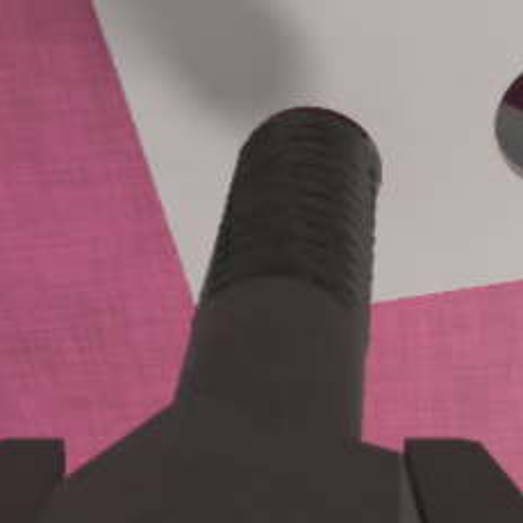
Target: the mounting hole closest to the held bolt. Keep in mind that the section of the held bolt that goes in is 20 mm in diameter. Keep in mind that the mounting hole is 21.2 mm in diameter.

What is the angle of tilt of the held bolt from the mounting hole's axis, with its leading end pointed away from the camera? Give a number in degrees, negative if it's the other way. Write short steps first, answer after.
If it were straight, the held bolt would be seen about 26° from end-on
It's seen about 31° from end-on
Its rear end leans 31 - 26 = 5° away from the camera, so its leading end points towards the camera
So: -5
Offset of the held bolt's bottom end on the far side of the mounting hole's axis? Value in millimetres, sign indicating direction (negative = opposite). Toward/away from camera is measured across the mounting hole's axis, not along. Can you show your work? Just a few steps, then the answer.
Leading end at (306, 172), mounting hole at (310, 172)
Gap along the axis ≈ 9.2 mm
Pushed straight in, it lands at (311, 144)
Its miss has a component of 28.3 px towards the camera
Scale that way ≈ 6.18 px/mm
Offset = 28.3 / 6.18 = 4.6 mm
So: -4.6
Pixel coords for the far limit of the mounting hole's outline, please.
(299, 234)
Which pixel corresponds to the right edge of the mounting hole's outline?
(381, 184)
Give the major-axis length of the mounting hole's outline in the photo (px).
143 px
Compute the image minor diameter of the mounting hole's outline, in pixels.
128 px
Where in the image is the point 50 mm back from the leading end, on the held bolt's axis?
(265, 427)
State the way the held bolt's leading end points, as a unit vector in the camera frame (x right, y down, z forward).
[0.14, -0.56, 0.82]
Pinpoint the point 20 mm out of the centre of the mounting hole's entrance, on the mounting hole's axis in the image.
(299, 239)
